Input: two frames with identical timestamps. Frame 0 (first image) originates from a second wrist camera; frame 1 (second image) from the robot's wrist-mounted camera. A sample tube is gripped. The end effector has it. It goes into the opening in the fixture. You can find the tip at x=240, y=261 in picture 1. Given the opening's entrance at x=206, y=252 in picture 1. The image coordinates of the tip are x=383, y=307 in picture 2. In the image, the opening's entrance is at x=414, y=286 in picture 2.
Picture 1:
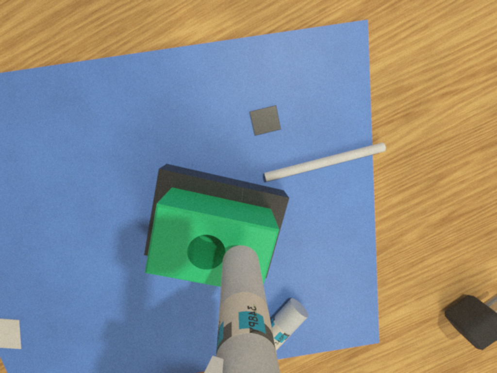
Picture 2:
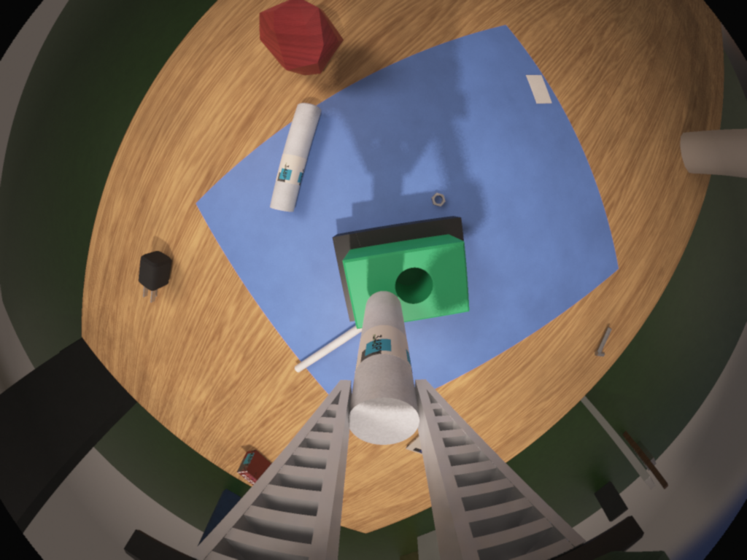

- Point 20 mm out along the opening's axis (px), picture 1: x=202, y=270
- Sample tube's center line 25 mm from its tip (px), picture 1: x=242, y=287
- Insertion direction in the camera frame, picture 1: [-0.05, -0.23, 0.97]
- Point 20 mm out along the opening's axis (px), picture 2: x=418, y=297
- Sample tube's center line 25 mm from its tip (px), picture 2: x=383, y=327
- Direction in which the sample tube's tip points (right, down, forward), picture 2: [0.03, -0.28, 0.96]
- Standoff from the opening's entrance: 12.7 mm
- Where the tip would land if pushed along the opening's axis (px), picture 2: x=383, y=299
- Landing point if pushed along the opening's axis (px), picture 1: x=240, y=250

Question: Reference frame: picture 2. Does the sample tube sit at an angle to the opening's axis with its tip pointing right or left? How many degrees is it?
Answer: Right, 0.4°

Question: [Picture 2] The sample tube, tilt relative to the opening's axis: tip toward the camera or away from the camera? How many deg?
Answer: Toward, 0.5°

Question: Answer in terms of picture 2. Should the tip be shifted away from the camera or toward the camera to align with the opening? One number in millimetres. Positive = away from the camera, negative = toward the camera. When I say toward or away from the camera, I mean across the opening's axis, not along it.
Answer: -4.7

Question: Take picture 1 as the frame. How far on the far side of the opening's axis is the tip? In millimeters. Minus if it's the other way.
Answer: -2.7

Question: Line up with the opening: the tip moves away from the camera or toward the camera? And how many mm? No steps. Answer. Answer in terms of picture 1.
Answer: Away, 2.7 mm
